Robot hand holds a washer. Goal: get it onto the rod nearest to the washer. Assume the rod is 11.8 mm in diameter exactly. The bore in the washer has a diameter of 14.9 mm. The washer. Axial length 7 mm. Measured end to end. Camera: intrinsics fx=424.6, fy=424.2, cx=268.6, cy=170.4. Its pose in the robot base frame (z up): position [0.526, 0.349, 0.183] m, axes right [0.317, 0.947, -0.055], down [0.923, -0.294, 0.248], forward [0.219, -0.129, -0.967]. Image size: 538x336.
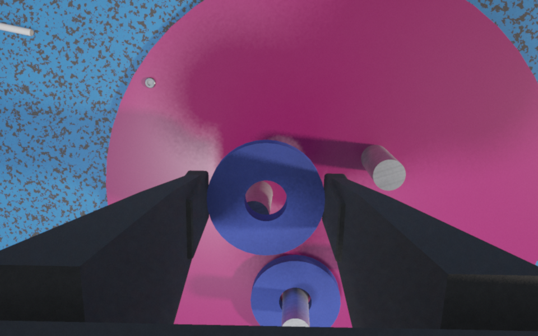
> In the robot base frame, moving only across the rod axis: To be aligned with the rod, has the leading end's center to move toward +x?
yes

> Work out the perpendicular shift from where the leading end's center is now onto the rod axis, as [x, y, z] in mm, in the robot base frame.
[7.7, -7.8, 0.0]

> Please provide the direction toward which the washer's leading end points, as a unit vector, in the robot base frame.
[-0.02, -0.05, -1.00]

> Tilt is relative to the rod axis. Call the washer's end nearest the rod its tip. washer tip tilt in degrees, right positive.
-3

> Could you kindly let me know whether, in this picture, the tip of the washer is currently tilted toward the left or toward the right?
The tip is tilted toward the left.

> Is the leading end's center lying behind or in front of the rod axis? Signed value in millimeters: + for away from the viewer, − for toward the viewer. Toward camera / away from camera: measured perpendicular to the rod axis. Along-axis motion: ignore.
-10.6

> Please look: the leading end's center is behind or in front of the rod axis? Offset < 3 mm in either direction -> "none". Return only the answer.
in front
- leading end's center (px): (266, 195)
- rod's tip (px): (253, 215)
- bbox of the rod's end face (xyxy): [238, 200, 269, 229]
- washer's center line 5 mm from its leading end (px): (265, 199)
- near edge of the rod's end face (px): (257, 201)
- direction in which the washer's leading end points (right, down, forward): [0.00, -0.25, 0.97]
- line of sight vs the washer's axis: 18°
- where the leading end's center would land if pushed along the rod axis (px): (266, 191)
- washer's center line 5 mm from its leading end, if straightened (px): (265, 199)
